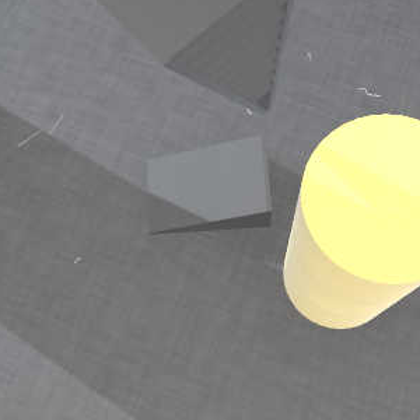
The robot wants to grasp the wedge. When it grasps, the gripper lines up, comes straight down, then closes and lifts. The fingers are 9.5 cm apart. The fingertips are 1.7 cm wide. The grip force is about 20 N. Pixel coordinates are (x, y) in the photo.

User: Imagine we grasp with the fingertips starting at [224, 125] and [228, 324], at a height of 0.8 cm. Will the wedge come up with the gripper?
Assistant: Yes
